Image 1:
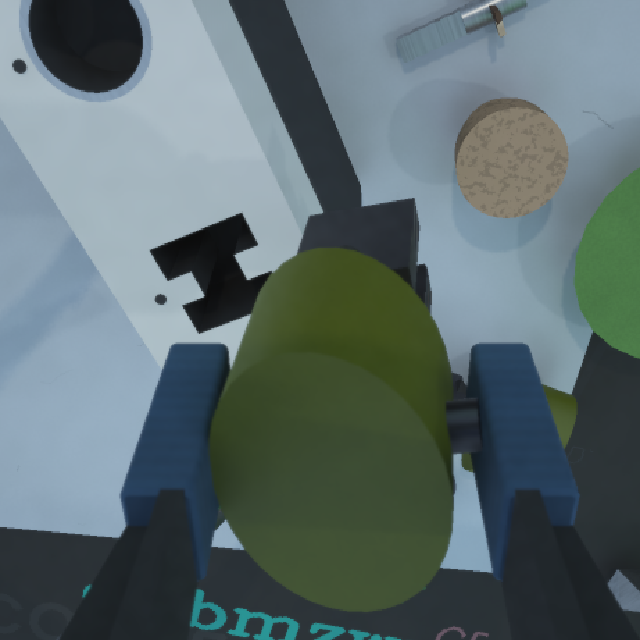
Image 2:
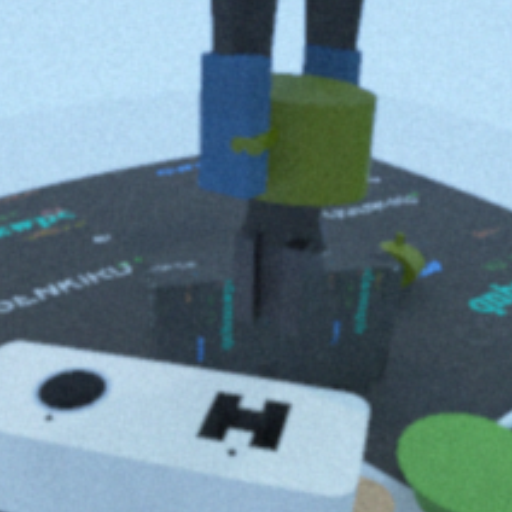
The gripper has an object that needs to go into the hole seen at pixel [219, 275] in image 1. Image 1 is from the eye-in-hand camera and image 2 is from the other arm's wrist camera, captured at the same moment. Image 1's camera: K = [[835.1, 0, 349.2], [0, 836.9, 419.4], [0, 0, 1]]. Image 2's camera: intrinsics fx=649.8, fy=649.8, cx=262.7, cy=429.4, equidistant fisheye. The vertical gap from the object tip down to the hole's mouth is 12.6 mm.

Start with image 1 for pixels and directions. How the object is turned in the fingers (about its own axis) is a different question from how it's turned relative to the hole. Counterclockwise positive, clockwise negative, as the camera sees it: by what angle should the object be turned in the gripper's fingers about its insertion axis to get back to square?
-12.4°

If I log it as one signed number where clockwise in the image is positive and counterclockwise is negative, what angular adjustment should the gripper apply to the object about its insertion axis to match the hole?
-10.1°

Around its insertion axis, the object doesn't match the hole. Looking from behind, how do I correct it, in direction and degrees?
Counter-clockwise by 10.1°

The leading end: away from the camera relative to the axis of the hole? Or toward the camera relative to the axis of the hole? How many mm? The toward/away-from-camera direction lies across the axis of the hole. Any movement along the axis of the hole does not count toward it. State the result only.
toward, 14 mm

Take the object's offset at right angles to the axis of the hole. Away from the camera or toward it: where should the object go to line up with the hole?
Away from it

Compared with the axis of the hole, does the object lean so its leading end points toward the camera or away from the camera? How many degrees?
toward, 3.1 degrees
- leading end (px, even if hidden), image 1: [372, 252]
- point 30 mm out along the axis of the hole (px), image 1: [193, 366]
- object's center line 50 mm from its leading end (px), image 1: [338, 459]
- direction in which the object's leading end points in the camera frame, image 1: [0.10, -0.61, 0.79]
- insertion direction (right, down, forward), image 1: [0.00, -0.58, 0.81]
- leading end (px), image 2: [278, 311]
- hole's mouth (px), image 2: [245, 419]
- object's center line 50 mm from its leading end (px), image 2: [287, 114]
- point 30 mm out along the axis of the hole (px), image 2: [250, 298]
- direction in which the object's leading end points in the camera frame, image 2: [-0.03, 0.71, 0.70]
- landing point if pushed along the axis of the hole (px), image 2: [275, 354]
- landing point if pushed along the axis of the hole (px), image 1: [370, 221]

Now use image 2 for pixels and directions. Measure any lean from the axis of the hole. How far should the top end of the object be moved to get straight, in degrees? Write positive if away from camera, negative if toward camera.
+5.8°

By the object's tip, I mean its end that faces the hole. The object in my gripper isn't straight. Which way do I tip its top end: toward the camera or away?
Away from the camera.
